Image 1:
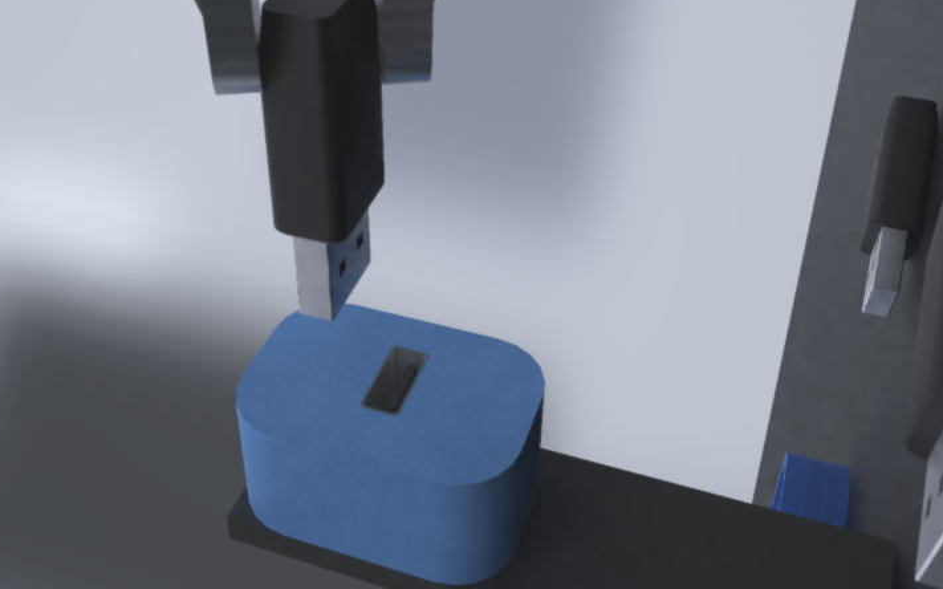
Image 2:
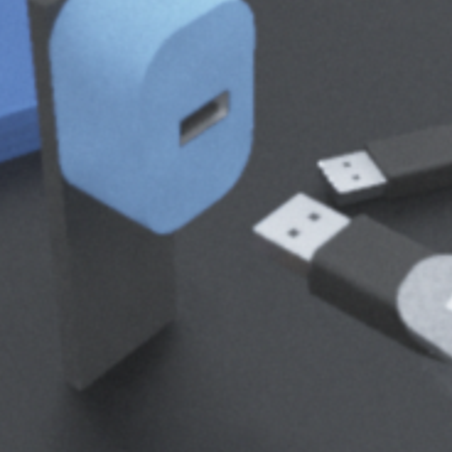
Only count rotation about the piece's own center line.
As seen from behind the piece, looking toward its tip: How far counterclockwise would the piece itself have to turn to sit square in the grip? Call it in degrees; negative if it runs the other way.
25

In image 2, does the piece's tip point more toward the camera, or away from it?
Away

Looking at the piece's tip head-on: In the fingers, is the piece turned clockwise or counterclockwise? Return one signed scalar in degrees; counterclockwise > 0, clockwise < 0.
25

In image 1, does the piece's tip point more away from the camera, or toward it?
Away
